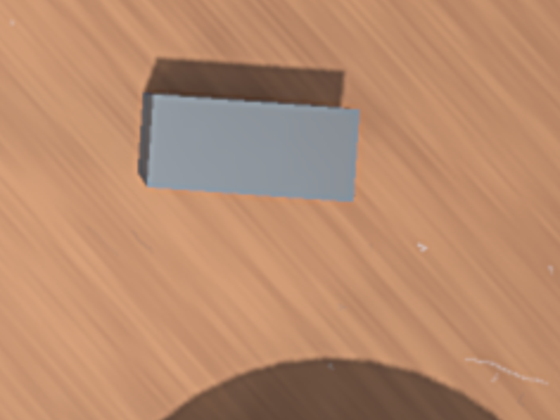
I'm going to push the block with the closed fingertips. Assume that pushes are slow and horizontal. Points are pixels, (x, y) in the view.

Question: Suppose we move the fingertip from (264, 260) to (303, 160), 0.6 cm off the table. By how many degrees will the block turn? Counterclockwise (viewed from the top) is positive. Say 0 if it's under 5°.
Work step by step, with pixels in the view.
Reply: In the view, it goes mostly up.
The center of mass is at (240, 143). Projected to the push's height, it's at (233, 140).
The push's line passes right of the center of mass.
Pushing up, right of the center of mass, turns it counterclockwise.
Answer: 29
